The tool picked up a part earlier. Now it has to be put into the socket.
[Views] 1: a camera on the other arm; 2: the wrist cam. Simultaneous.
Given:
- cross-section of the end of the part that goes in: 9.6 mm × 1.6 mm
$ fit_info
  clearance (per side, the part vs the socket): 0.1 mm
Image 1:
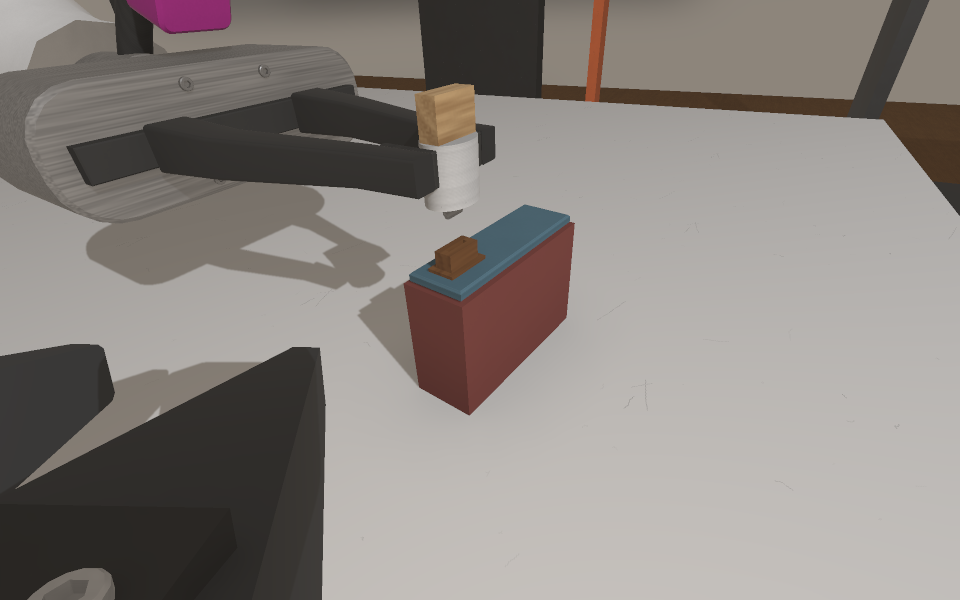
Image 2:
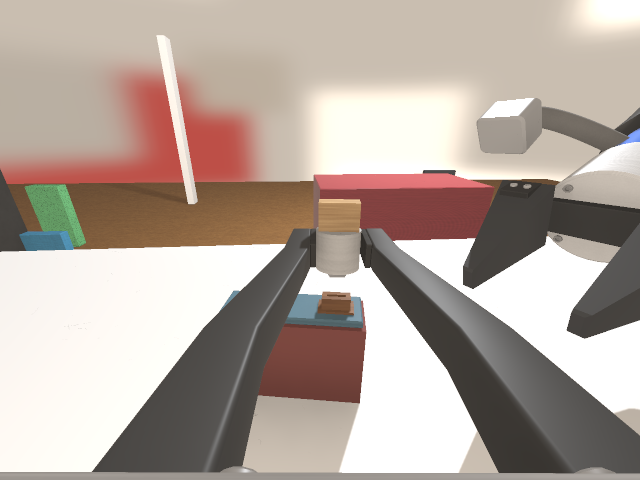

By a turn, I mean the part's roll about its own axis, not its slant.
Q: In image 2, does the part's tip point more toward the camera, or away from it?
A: Away
